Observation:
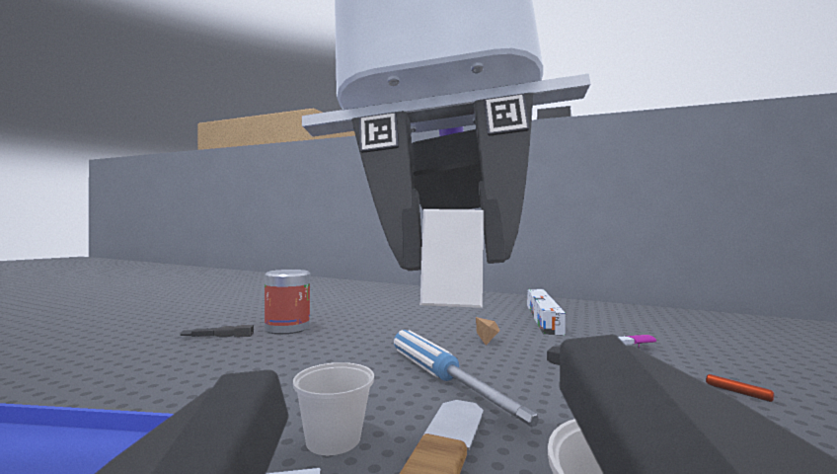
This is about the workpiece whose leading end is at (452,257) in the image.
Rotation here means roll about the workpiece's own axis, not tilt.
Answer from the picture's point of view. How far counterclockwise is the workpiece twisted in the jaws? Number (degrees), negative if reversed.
-7
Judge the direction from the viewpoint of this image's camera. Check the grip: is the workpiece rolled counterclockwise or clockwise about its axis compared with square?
clockwise
